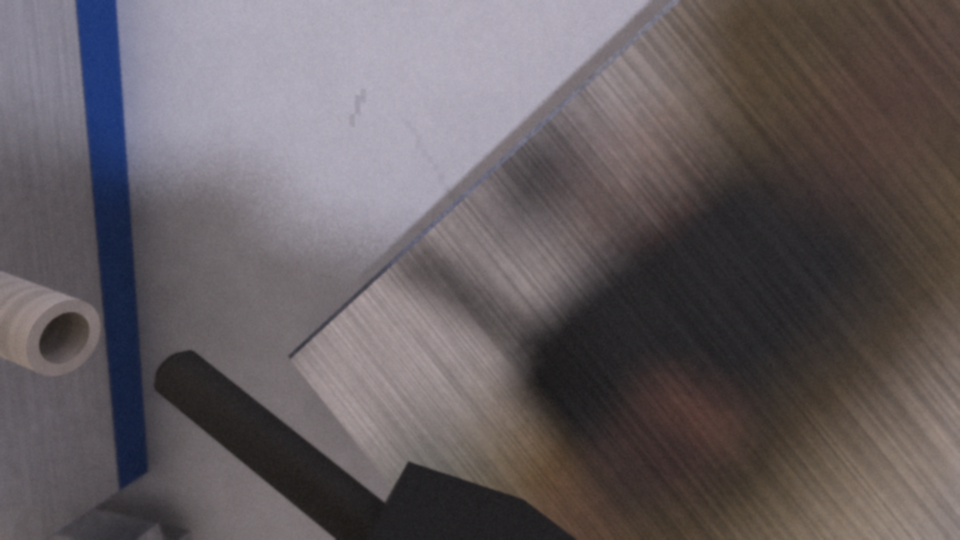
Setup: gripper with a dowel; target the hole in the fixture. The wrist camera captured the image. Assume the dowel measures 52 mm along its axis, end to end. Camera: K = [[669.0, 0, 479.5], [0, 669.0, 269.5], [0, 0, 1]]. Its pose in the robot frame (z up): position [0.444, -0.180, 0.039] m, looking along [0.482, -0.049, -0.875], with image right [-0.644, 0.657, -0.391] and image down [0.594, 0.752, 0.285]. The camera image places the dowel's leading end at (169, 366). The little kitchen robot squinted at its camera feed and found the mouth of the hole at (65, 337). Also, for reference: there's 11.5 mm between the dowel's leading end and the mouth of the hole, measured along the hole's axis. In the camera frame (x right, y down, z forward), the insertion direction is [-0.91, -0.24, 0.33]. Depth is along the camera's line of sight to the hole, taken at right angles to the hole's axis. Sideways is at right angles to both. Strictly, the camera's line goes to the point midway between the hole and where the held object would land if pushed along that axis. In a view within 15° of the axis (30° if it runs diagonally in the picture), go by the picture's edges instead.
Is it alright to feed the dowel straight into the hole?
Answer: No. Swing the dowel's tail end 16° up in the image and 13° towards the camera, pivoting on its tip. Shift the dowel 1 mm down in the image and 1 mm towards the camera. Then guide it straight in.
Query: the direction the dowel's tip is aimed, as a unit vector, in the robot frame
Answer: [0.29, -0.96, -0.02]
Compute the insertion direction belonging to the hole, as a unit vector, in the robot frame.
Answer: [0.60, -0.80, 0.00]
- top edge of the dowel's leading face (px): (181, 352)
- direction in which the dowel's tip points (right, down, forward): [-0.81, -0.55, 0.20]
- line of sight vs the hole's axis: 43°
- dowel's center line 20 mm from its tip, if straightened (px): (354, 437)
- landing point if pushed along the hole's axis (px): (80, 331)
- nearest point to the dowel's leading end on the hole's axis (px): (155, 373)
